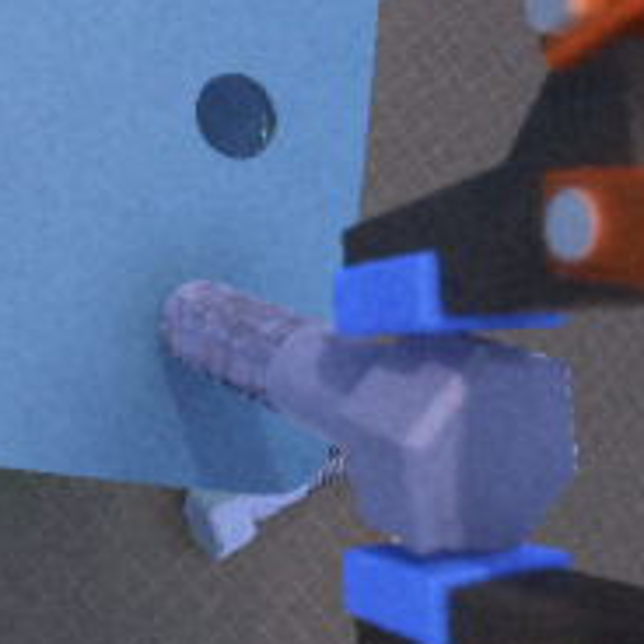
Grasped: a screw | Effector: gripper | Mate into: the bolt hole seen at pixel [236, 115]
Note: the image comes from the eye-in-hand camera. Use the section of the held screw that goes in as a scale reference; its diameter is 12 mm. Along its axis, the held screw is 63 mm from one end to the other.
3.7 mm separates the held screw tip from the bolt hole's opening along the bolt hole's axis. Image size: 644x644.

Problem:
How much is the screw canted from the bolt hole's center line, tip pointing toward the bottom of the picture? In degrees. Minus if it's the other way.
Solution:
-13

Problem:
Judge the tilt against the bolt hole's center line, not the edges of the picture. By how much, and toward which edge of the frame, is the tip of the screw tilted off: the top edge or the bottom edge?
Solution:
13° toward the top edge

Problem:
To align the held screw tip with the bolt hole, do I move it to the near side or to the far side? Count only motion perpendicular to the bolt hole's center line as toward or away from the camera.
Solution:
far side

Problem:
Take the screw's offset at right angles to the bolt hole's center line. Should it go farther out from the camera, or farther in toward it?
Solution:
Farther out from the camera, 17.7 mm.
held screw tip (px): [198, 322]
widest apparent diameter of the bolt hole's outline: 89 px
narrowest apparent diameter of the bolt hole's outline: 77 px
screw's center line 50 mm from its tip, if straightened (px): [421, 297]
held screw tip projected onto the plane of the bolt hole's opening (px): [187, 323]
